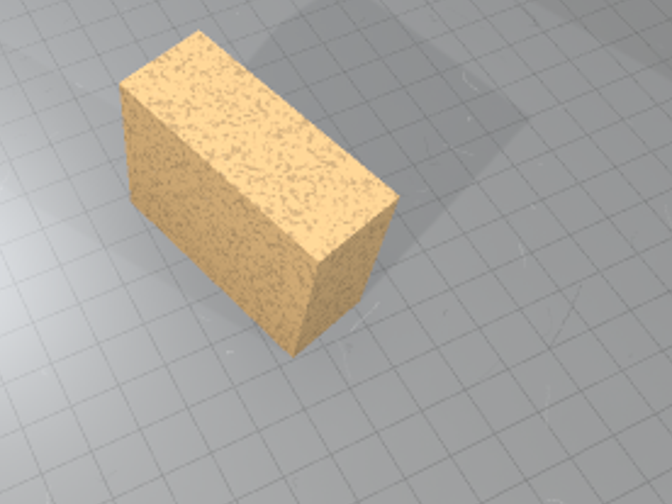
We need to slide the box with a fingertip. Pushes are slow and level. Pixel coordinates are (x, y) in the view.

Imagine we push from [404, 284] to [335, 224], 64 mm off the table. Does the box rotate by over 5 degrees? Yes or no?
No
